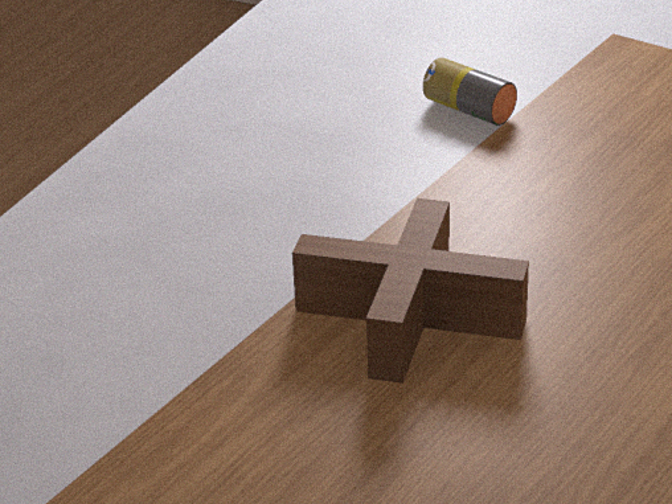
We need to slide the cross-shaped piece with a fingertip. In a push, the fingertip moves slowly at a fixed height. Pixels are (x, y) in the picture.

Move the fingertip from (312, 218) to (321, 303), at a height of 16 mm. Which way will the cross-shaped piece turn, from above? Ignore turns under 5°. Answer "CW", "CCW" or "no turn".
CCW

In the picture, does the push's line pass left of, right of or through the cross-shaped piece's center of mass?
Left of it

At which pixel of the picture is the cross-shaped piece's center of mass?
(410, 286)
